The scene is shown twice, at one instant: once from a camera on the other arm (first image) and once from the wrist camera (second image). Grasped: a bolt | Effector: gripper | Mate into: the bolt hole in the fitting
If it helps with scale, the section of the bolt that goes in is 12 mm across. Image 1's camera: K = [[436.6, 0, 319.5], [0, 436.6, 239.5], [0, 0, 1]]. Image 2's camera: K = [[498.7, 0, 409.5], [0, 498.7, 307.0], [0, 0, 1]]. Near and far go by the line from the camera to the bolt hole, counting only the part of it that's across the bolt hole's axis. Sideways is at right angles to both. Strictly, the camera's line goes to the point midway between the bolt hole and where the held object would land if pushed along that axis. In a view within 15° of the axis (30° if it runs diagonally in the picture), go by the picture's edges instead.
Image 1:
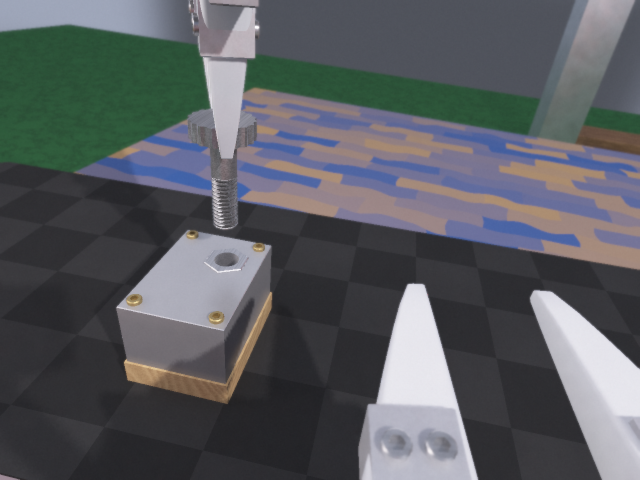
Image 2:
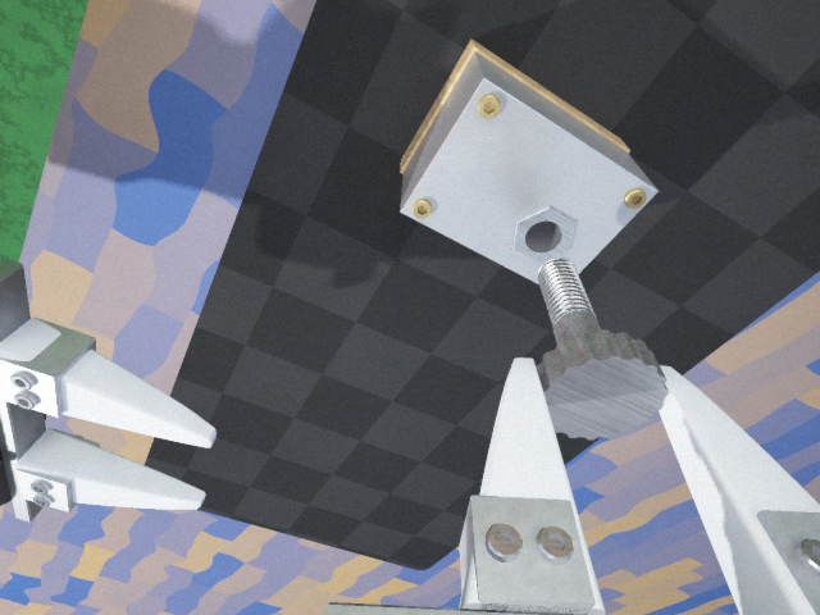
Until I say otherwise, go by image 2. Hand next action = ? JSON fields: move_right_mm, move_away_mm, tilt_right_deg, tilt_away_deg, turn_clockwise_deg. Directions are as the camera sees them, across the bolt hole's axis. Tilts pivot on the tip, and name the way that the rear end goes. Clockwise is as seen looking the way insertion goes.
{"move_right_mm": 0.0, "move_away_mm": 0.0, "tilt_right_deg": 0, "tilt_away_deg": 0, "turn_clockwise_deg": 0}

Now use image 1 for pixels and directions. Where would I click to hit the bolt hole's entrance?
(226, 259)

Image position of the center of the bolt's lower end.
(225, 223)

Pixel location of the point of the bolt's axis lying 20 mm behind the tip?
(224, 186)

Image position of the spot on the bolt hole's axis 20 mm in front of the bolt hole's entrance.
(225, 225)

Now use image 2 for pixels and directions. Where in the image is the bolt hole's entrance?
(543, 237)

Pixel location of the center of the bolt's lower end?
(556, 272)

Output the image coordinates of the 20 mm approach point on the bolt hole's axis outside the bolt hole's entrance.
(555, 270)

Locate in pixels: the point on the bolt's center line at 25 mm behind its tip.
(574, 325)

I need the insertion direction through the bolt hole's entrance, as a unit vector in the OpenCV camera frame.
[0.03, -0.63, 0.78]

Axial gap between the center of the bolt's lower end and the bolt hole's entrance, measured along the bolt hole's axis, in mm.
21.0 mm

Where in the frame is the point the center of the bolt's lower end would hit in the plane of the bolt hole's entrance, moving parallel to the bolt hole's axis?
(543, 237)

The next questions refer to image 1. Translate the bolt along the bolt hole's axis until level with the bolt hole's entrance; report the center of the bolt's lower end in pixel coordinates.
(226, 259)

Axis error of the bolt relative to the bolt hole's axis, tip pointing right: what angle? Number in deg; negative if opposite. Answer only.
0

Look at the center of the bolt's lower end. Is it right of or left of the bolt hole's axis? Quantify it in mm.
0.0 mm
